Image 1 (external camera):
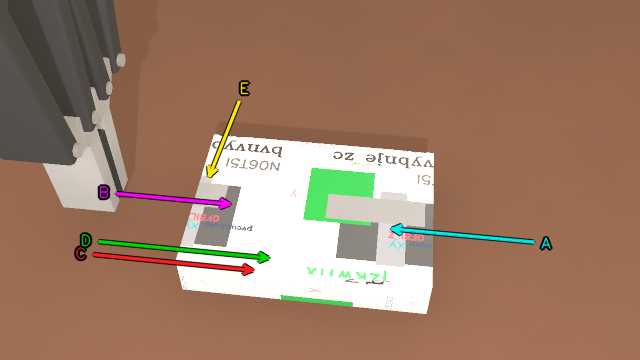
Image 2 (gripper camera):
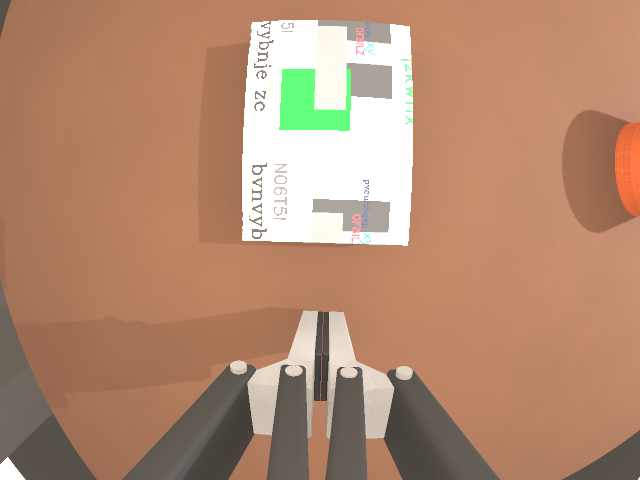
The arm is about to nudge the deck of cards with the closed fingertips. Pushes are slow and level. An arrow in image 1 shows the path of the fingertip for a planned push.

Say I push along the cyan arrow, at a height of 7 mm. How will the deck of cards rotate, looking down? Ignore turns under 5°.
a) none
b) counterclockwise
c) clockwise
a
